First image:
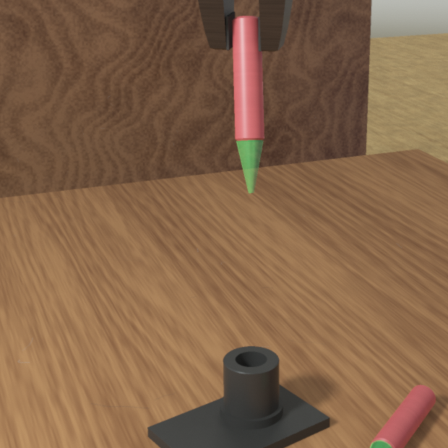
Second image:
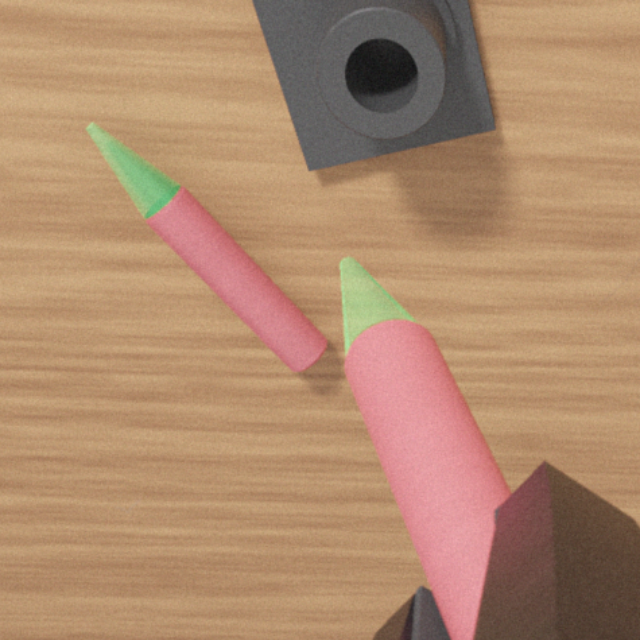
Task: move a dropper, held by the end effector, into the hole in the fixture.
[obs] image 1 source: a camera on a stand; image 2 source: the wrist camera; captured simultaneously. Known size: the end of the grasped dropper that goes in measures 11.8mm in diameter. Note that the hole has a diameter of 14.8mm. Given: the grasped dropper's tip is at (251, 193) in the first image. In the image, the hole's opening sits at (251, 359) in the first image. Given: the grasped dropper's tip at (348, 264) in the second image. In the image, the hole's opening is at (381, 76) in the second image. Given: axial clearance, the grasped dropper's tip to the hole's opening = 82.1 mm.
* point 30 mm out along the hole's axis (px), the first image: (250, 300)
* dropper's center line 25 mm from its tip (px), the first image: (249, 135)
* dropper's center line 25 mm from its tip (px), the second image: (394, 365)
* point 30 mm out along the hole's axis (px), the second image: (374, 132)
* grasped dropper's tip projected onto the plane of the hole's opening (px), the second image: (374, 75)
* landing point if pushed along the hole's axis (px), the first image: (252, 360)

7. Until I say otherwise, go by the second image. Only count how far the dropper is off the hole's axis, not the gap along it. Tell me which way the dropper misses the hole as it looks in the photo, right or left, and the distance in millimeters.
Left, 1 millimeter

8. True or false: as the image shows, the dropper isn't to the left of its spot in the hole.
False

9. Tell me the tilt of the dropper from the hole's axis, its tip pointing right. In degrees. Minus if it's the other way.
-18

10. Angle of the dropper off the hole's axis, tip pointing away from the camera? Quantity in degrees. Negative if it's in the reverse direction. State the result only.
-3

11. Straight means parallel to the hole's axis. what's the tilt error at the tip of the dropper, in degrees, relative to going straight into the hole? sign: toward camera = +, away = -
+3°

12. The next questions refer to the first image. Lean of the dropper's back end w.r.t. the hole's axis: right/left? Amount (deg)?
left, 1°
